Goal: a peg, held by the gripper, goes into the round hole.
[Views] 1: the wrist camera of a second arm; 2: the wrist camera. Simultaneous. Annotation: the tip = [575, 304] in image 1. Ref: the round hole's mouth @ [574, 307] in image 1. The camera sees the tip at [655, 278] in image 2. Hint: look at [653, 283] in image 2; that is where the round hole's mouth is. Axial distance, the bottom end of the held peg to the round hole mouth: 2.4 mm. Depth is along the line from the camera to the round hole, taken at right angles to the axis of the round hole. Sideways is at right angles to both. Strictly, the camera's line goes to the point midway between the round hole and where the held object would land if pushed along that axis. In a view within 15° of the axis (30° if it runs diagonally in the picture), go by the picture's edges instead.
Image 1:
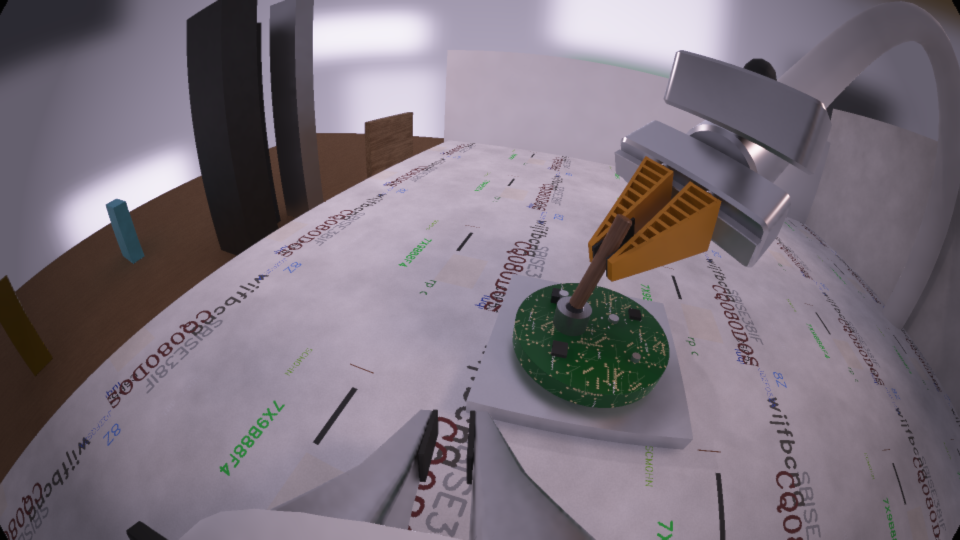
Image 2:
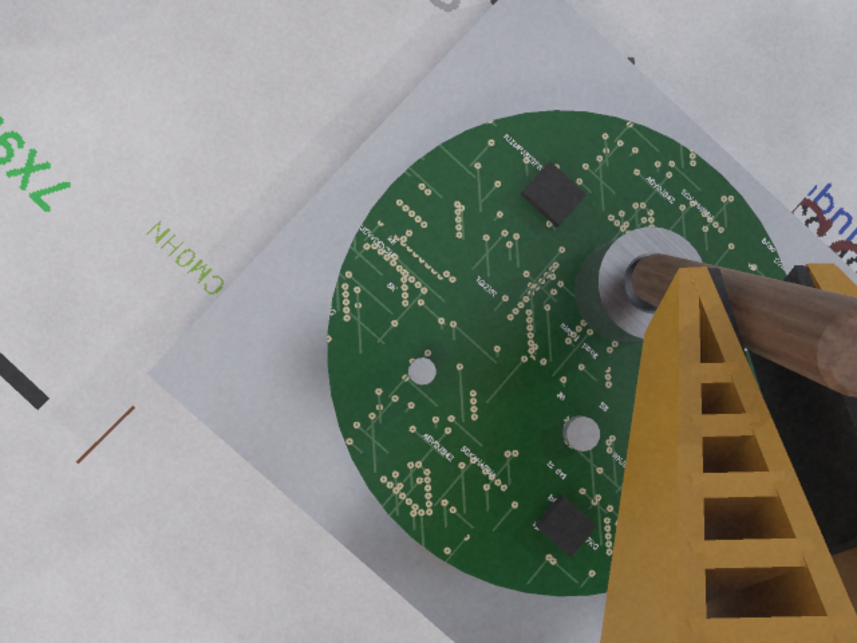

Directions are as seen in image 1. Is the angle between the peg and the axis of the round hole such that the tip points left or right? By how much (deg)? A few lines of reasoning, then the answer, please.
Tip at [575, 304]
50 mm back along its center line: [619, 227]
If it were straight, that would be at [596, 222]
The difference has a component of 24.2 px right
At about 2.01 px/mm, that's 24.2 / 2.01 = 12.0 mm
Its back end leans asin(12.0 / 50) = 14° that way, so its tip points left
Answer: Left, 14°
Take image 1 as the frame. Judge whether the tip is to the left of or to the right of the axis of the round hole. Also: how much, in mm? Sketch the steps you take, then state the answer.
Tip at [575, 304], round hole at [574, 307]
Gap along the axis ≈ 2.4 mm
Pushed straight in, it lands at [574, 308]
Its miss has a component of 0.3 px right
Scale that way ≈ 1.76 px/mm
Offset = 0.3 / 1.76 = 0.2 mm
Answer: Right, 0.2 mm
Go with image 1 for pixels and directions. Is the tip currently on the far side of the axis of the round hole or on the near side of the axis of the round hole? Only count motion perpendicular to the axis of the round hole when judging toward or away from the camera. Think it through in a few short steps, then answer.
Image 1: tip at [575, 304], round hole at [574, 307]
Image 2: tip at [655, 278], round hole at [653, 283]
Let g be the gap along the axis, d the offset away from image 1's camera, and s the offset to the right in image 1
s ≈ 0.2 mm
In image 1 it looks 1.4 mm out along the axis: 0.81 g + 0.59 d = 1.4
In image 2 it looks -0.7 mm across the axis (down is positive): 0.9 d + 0.43 s = -0.7
Solving: g = 2.4 mm, d = -0.9 mm
Answer: Near side
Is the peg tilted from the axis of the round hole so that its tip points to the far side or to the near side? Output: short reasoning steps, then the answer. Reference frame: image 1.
If it were straight, the peg would be seen about 54° from end-on
It's seen about 62° from end-on
Its back end leans 62 - 54 = 8° to the far side, so its tip points to the near side
Answer: Near side
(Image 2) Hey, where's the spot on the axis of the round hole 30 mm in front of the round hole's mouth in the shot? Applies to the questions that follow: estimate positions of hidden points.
[756, 255]
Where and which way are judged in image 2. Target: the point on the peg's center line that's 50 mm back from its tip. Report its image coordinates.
[830, 338]
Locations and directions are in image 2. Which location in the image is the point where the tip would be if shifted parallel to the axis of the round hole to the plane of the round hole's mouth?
[649, 279]
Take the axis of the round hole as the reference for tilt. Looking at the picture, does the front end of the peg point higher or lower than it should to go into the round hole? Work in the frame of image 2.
higher
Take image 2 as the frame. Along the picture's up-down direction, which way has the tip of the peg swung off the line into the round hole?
Upward
